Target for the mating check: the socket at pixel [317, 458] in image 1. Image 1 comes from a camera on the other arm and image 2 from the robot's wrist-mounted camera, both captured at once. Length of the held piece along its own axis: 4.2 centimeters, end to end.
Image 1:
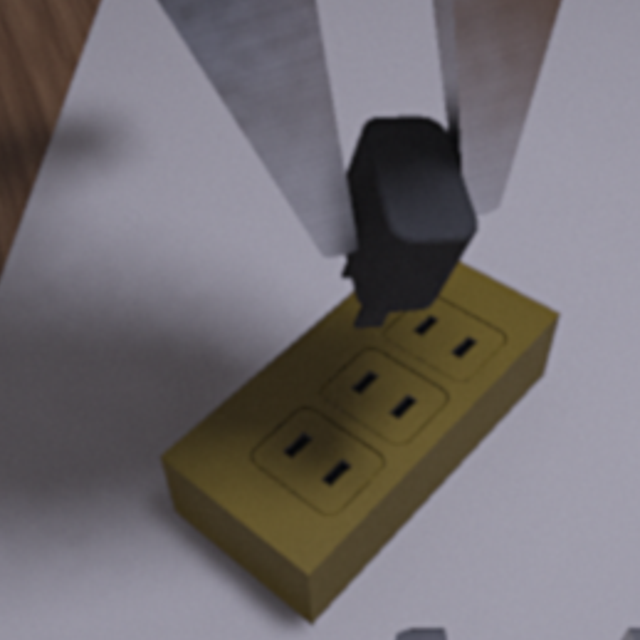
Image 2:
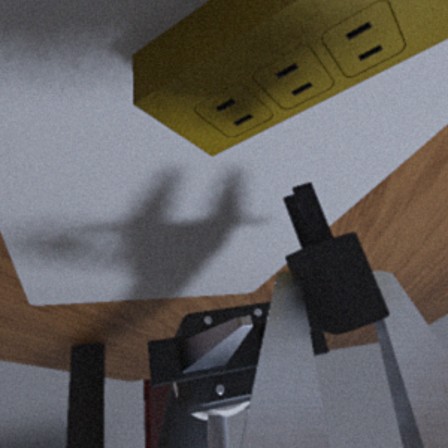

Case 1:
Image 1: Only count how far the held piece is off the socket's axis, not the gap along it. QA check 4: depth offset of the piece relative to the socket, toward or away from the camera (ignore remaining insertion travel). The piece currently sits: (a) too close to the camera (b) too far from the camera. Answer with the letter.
b

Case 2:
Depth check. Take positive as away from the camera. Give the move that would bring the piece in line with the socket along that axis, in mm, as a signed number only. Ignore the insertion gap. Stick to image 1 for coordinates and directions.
-12.8

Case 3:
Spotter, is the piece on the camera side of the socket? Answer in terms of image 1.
No

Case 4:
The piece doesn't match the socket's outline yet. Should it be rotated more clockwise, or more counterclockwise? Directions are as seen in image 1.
It should be rotated more counterclockwise.

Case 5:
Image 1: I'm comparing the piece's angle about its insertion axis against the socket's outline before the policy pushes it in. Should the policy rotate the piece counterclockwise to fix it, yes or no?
Yes.

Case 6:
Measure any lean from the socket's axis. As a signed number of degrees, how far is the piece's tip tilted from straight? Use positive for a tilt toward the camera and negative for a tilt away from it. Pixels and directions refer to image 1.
-11°

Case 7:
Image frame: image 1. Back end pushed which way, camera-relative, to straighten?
Away from the camera.

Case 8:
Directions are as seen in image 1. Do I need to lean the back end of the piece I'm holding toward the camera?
No.

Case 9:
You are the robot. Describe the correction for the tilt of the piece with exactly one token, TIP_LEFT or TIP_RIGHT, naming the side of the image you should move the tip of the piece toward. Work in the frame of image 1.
TIP_RIGHT

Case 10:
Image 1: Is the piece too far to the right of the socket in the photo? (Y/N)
Y
